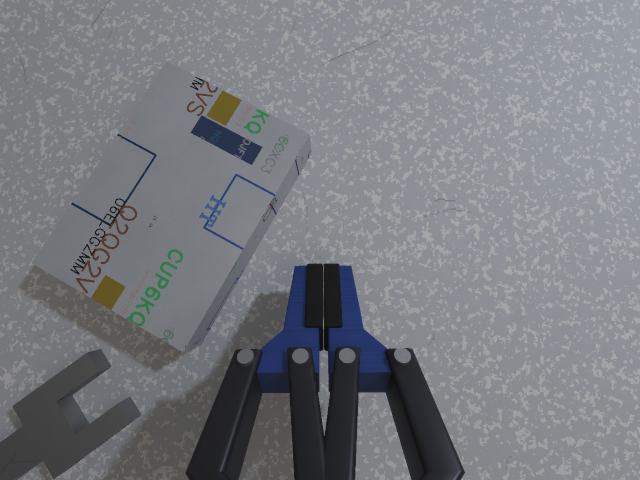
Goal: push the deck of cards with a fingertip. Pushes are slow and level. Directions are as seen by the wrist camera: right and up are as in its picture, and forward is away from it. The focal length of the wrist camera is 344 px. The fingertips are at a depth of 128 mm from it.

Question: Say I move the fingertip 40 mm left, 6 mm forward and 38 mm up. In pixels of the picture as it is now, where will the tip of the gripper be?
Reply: [219, 176]

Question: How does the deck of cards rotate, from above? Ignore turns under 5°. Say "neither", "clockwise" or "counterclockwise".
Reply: counterclockwise
